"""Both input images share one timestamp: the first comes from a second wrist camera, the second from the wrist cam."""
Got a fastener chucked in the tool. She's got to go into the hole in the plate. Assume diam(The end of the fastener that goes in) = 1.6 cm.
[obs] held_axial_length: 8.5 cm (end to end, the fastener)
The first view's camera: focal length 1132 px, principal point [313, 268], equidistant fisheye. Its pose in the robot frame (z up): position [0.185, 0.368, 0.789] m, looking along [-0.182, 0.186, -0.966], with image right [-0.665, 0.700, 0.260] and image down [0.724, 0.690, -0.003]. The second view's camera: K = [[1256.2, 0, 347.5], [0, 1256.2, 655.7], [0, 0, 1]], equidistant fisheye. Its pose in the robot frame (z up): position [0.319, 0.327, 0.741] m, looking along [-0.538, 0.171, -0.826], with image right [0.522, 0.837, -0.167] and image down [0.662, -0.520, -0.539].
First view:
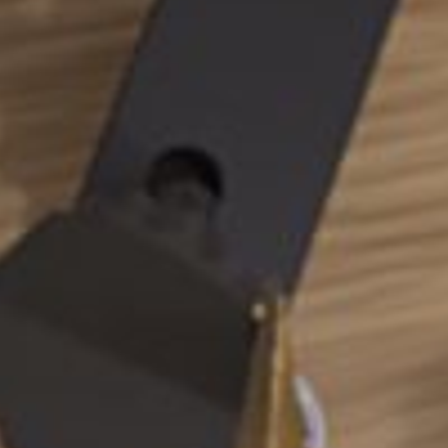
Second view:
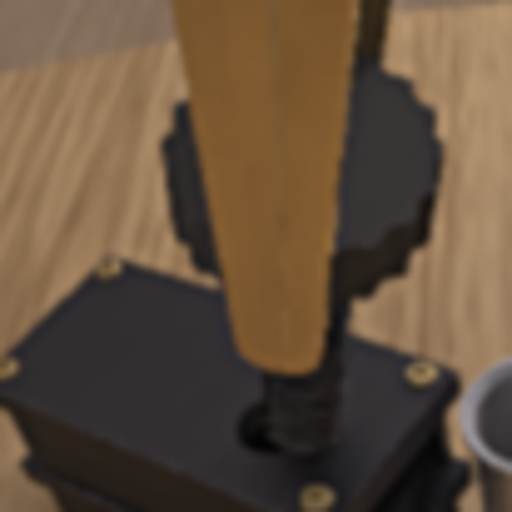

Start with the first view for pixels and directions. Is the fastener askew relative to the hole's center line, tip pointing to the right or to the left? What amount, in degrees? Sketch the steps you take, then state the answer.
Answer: Tip at [183, 220]
50 mm back along its center line: [147, 288]
If it were straight, that would be at [231, 205]
The difference has a component of 80.9 px to the left
At about 6.43 px/mm, that's 80.9 / 6.43 = 12.6 mm
Its rear end leans asin(12.6 / 50) = 15° that way, so its tip points to the right
So: right, 15 degrees

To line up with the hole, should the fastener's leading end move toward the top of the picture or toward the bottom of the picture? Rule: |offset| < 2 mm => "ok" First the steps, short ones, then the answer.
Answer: Tip at [183, 220], hole at [185, 184]
Gap along the axis ≈ 3.2 mm
Pushed straight in, it lands at [181, 220]
Its miss has a component of 36.1 px toward the bottom of the picture
Scale that way ≈ 5.01 px/mm
Offset = 36.1 / 5.01 = 7.2 mm
So: up

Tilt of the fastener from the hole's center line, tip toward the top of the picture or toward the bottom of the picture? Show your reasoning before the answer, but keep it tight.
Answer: Tip at [183, 220]
50 mm back along its center line: [147, 288]
If it were straight, that would be at [231, 205]
The difference has a component of 83.1 px toward the bottom of the picture
At about 6.52 px/mm, that's 83.1 / 6.52 = 12.7 mm
Its rear end leans asin(12.7 / 50) = 15° that way, so its tip points toward the top of the picture
So: up
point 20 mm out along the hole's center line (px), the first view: [201, 176]
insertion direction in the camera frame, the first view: [-0.26, 0.00, 0.97]
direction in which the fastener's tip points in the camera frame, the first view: [0.00, -0.25, 0.97]
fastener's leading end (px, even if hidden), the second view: [305, 418]
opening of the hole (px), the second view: [275, 424]
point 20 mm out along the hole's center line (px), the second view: [252, 351]
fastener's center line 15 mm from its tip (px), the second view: [304, 382]
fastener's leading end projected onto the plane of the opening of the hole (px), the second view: [308, 429]
